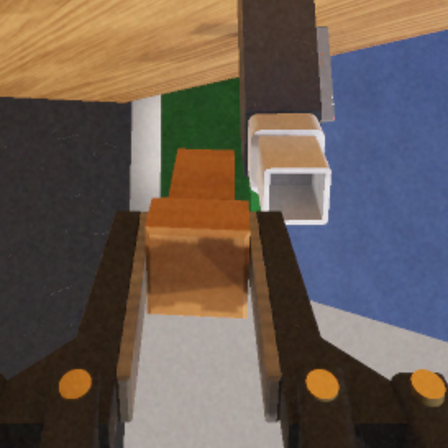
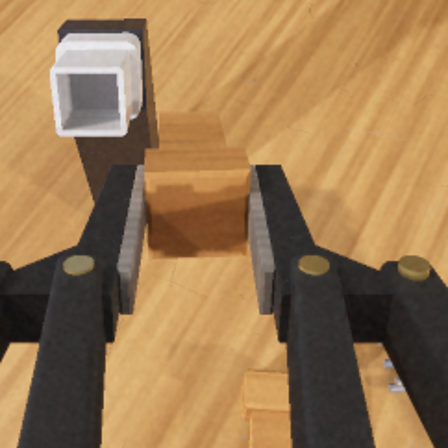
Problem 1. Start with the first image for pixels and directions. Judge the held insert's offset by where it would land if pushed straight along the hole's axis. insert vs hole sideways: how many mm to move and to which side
23 mm, right

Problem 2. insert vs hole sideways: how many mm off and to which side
23 mm, left

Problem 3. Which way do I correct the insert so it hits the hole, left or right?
right

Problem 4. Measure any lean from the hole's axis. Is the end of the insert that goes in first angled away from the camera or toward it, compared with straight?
away

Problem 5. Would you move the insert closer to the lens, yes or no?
No

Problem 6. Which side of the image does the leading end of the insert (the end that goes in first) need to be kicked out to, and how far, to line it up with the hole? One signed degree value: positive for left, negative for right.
3.0°

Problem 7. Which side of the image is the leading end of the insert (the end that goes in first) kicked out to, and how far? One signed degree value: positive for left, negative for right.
-3.0°
